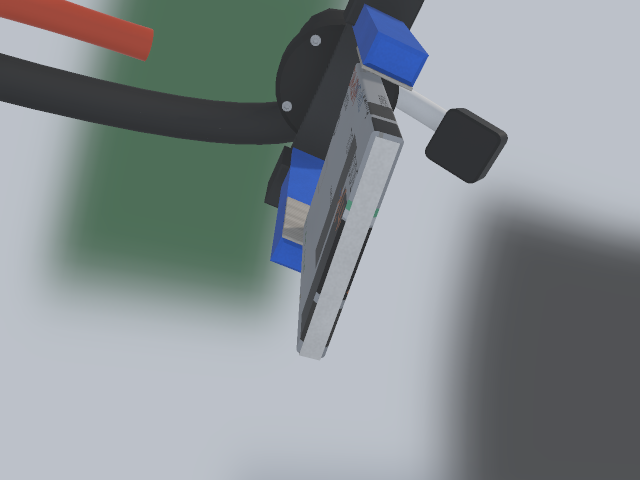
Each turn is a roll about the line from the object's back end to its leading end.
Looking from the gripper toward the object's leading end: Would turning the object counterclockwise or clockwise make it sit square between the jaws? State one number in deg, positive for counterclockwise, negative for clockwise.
7
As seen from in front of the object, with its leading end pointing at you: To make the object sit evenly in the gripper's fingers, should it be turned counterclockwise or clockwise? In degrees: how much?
Clockwise, 7°
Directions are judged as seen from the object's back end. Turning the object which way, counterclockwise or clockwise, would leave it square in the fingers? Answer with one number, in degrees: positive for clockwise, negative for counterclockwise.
-7
